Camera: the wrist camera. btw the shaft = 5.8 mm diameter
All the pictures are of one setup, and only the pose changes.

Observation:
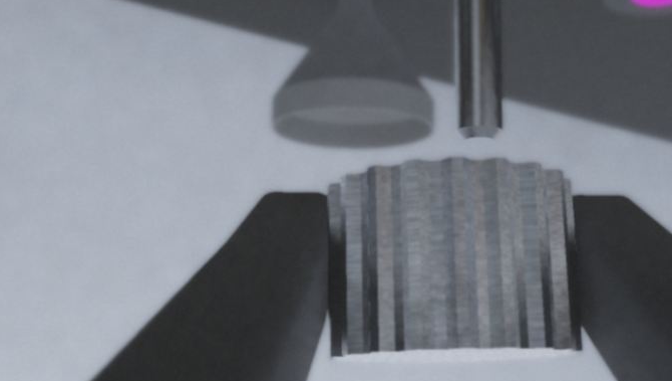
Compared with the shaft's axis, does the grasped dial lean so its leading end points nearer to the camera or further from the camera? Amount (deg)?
Further, 3°

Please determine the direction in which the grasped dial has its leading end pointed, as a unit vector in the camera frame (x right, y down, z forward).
[-0.02, -0.97, 0.22]

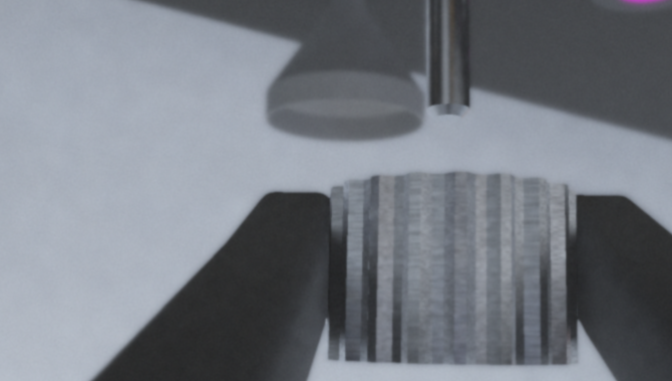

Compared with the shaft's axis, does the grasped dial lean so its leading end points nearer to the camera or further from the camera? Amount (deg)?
Nearer, 1°

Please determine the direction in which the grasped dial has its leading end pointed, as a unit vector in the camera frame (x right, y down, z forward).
[0.02, -0.99, 0.15]

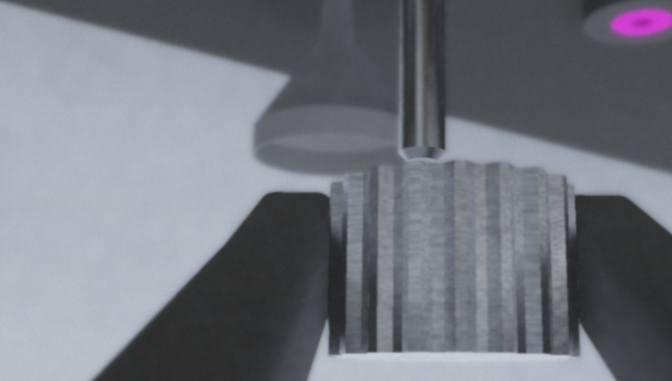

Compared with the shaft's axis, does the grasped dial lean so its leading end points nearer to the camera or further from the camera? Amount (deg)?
0°

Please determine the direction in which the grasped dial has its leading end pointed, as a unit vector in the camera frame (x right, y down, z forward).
[0.01, -0.98, 0.21]

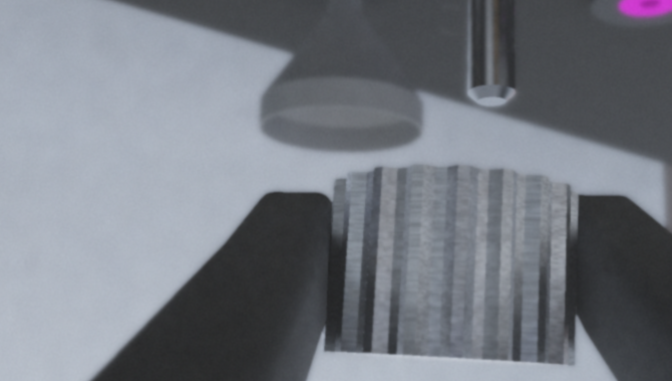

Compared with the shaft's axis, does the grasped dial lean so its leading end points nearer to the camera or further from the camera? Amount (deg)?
Nearer, 1°

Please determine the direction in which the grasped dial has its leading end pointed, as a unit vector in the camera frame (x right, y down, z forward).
[0.06, -0.98, 0.18]

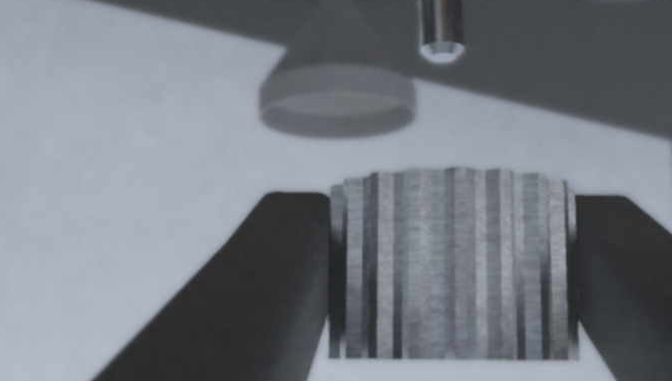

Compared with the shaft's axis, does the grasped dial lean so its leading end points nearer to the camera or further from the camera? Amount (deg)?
Nearer, 1°

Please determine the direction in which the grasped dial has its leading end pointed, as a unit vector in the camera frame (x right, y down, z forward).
[0.01, -0.98, 0.17]

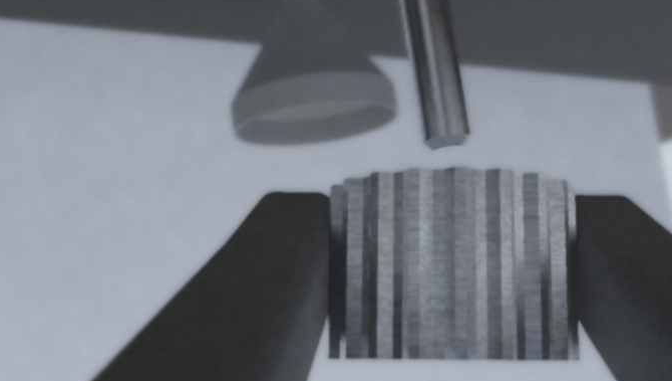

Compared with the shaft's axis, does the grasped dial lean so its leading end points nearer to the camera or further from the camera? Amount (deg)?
Further, 3°

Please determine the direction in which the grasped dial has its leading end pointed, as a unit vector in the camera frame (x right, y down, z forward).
[0.01, -0.98, 0.17]

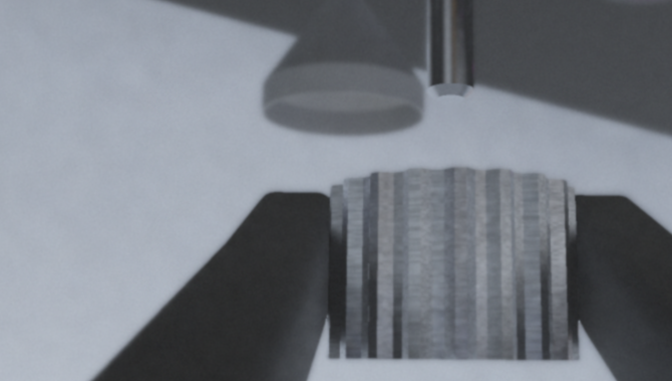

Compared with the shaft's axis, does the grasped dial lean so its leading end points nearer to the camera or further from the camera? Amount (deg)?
0°

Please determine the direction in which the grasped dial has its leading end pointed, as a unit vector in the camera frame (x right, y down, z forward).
[0.01, -0.98, 0.17]

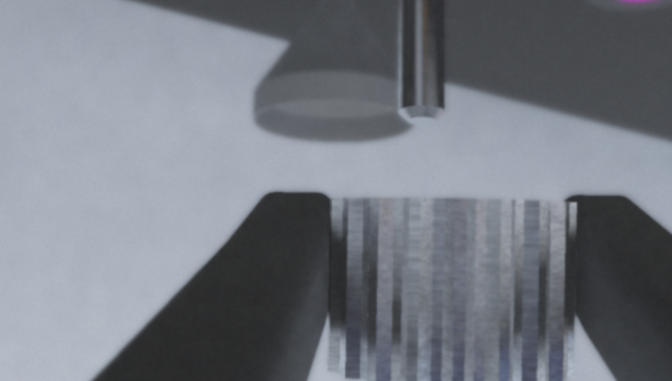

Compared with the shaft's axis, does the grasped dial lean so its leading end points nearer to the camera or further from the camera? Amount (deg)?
Nearer, 9°

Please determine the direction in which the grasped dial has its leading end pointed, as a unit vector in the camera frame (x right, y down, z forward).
[0.02, -1.00, 0.02]
